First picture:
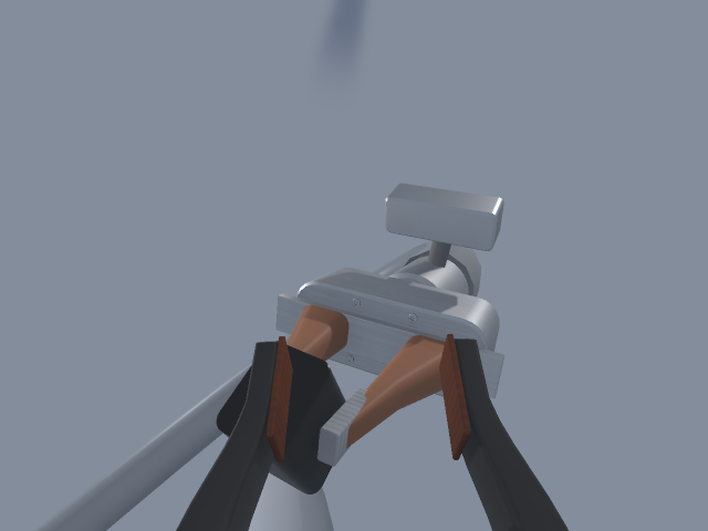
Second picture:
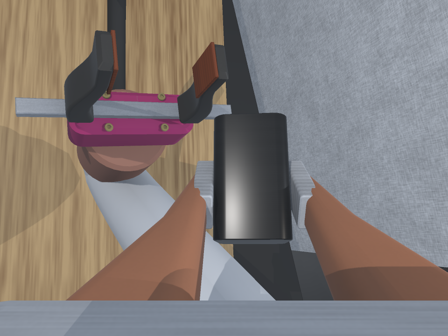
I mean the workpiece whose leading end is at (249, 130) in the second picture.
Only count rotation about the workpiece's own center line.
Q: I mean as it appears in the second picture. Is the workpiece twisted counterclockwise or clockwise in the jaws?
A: Counterclockwise

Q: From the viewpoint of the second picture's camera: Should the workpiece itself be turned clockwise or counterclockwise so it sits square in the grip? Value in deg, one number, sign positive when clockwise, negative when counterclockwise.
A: 4

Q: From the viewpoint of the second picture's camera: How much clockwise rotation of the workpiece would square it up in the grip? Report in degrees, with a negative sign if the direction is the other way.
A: 4

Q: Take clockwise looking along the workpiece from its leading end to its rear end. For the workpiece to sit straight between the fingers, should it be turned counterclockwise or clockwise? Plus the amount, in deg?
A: Counterclockwise, 4 deg
